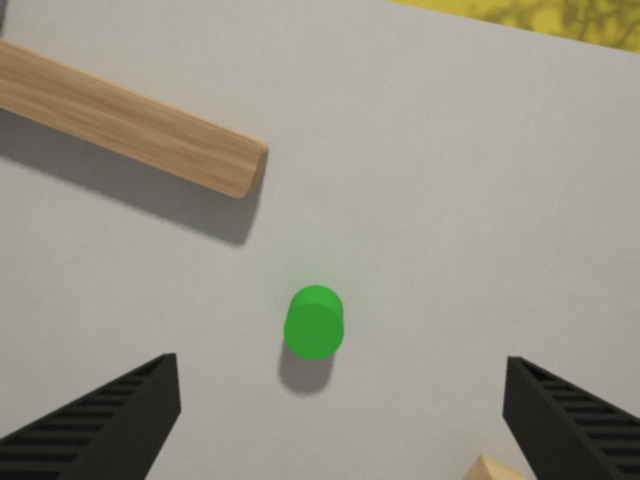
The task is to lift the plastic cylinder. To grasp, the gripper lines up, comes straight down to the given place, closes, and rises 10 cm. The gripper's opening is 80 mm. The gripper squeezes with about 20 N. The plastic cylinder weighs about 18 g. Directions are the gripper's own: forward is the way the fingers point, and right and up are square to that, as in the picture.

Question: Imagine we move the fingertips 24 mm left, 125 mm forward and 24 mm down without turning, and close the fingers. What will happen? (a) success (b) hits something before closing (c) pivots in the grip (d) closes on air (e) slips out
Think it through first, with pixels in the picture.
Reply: Open fingertips: (221, 297) and (369, 298)
Their height above the table: 9 mm
Way in: clear.
The fingers overlap it by 20 mm from their tips.
Width at the pads: 29 mm
Once gripped, the pads press on it about 10° from head-on.
Weight: about 18 g
Center of mass: (315, 320), 10 mm horizontally from the middle of where it's gripped
The pads can hold that.
Answer: a

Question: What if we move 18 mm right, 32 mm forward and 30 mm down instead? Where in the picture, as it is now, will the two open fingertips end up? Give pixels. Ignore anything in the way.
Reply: (274, 413) and (519, 417)

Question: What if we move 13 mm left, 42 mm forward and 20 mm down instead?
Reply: (189, 368) and (417, 371)
